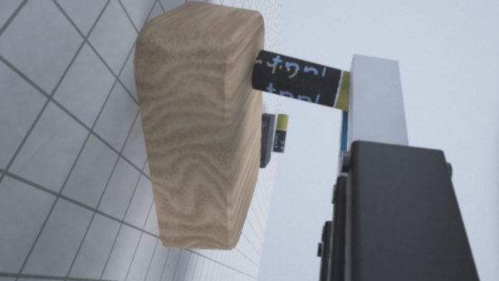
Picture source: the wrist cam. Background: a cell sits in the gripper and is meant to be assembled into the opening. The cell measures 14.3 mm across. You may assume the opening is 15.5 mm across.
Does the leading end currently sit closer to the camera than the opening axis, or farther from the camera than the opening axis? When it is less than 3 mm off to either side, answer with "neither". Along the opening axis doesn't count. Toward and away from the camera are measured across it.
Closer
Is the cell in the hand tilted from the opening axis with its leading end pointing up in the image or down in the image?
Up
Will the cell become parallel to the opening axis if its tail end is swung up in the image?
Yes
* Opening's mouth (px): (257, 68)
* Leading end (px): (257, 69)
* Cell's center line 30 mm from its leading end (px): (340, 89)
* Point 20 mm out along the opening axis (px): (311, 75)
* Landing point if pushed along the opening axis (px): (253, 68)
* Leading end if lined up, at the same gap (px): (260, 68)
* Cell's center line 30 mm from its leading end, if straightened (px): (341, 80)
